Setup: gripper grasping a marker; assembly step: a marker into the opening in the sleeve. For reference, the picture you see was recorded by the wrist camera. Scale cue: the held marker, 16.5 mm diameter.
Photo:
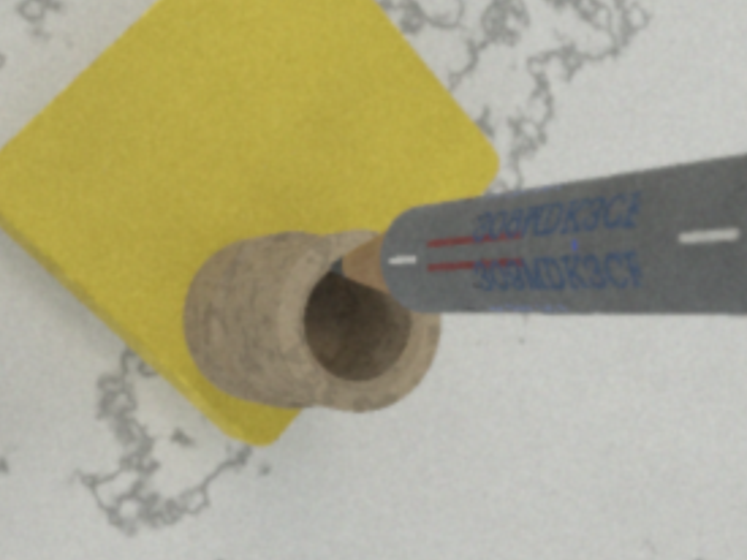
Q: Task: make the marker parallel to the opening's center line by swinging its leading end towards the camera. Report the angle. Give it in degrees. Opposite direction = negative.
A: -3

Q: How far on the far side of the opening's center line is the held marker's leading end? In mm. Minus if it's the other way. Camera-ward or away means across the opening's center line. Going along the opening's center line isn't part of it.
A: -8

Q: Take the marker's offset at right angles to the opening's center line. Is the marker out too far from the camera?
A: No

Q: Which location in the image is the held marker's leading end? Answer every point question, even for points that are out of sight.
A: (333, 266)

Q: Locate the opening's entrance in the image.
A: (363, 321)

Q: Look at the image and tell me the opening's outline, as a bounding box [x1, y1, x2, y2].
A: [307, 261, 415, 381]

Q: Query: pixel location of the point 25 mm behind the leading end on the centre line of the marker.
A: (410, 260)

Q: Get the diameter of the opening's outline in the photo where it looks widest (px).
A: 121

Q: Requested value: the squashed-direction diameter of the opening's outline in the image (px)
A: 108

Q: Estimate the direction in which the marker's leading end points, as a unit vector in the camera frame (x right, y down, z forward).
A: [-0.51, -0.03, 0.86]

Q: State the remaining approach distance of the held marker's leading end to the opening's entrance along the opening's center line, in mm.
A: 5 mm

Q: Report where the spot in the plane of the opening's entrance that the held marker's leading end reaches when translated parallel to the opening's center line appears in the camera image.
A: (322, 267)

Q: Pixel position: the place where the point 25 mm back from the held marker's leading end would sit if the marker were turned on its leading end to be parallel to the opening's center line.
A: (401, 260)
